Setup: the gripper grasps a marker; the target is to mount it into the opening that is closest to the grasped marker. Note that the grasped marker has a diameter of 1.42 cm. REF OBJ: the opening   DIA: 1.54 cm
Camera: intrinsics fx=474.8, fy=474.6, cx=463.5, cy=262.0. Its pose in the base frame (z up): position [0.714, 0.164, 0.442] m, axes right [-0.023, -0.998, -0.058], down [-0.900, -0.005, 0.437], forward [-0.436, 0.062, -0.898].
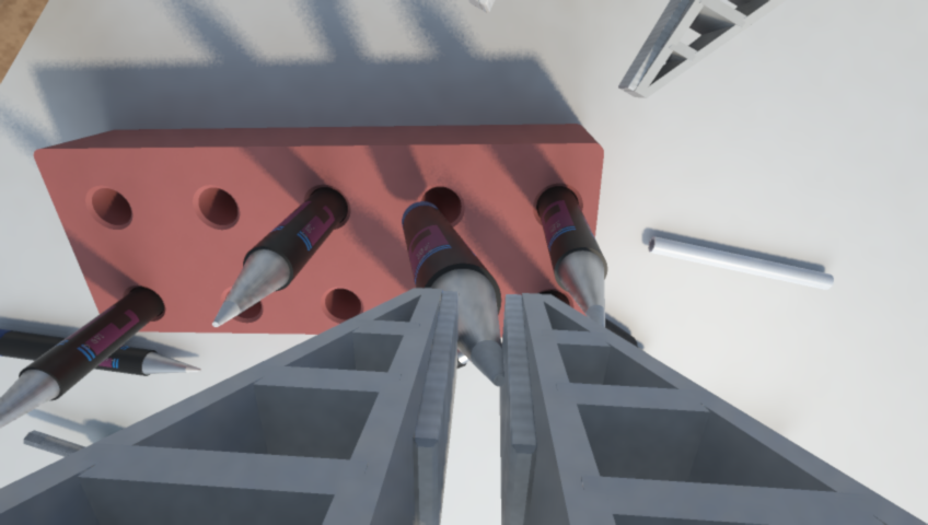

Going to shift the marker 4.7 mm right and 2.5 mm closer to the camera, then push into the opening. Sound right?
No. Tilt the marker's tail end 8 degrees left and 15 degrees farther from the camera, pivoting on its leading end. Then make that move, and slide it straight in.

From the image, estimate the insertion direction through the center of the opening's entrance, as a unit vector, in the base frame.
[0.00, 0.00, -1.00]

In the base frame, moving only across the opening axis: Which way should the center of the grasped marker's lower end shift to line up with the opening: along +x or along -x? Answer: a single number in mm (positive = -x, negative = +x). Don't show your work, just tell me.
-0.7

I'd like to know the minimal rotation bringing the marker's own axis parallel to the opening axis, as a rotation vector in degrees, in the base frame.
[-13, -11, 0]

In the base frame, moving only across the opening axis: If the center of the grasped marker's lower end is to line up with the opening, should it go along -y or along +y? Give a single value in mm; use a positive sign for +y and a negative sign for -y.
-5.3

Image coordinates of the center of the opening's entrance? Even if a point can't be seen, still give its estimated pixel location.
[440, 207]

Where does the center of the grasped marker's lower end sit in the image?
[422, 221]

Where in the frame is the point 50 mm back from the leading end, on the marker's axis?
[437, 253]

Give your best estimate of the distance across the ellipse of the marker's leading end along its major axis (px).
35 px

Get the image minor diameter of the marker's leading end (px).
34 px

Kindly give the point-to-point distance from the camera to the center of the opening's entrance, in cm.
17.8 cm

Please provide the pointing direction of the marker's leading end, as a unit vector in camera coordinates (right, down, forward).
[-0.16, -0.24, 0.96]

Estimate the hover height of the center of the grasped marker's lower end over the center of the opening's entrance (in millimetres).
12.4 mm

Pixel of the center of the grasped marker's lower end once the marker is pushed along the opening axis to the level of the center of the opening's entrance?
[426, 209]

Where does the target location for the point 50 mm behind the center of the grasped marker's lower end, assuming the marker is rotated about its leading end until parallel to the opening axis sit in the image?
[394, 291]

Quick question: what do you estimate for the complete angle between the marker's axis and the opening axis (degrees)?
17 degrees

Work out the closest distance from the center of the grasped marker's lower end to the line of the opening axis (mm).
5.3 mm
